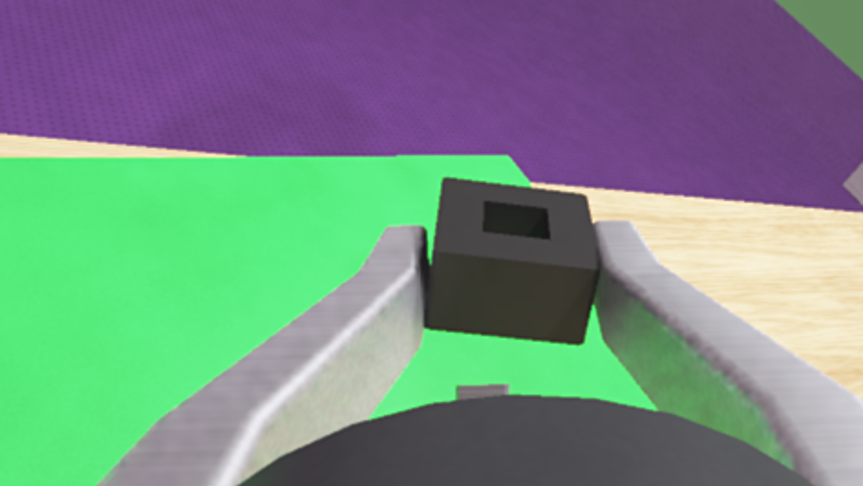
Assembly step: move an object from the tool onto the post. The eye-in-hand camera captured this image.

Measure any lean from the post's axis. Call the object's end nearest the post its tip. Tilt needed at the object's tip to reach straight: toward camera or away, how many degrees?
Away, 7°
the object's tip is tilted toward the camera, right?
yes
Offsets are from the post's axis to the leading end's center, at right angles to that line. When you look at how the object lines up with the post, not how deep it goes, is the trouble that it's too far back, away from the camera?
Yes
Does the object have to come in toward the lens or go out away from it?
in
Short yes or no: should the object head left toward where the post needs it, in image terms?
Yes
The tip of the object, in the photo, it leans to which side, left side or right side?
left
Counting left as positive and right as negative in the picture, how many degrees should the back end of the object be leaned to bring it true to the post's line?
10°
